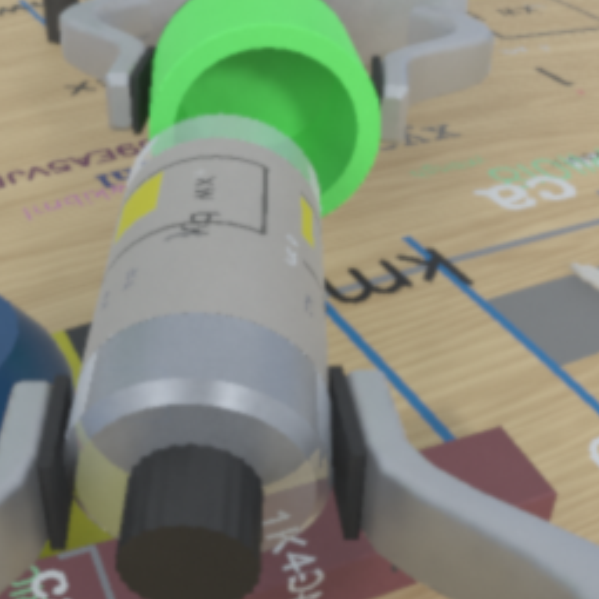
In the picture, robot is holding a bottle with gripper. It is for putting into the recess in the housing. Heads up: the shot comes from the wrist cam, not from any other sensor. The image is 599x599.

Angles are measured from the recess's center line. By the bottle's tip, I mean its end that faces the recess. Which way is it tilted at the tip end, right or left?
right
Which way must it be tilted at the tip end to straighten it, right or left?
left
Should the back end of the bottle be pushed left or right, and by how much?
Right, 6°
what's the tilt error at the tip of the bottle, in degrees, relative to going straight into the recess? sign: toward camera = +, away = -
+3°
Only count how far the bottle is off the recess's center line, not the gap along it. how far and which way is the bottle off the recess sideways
9.3 mm left
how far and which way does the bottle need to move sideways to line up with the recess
9.3 mm right
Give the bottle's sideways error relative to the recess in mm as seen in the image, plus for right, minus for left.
-9.3 mm
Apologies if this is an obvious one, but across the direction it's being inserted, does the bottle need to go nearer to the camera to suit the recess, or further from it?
nearer
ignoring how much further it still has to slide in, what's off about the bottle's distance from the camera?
it's too far
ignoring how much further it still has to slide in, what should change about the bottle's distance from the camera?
make it closer
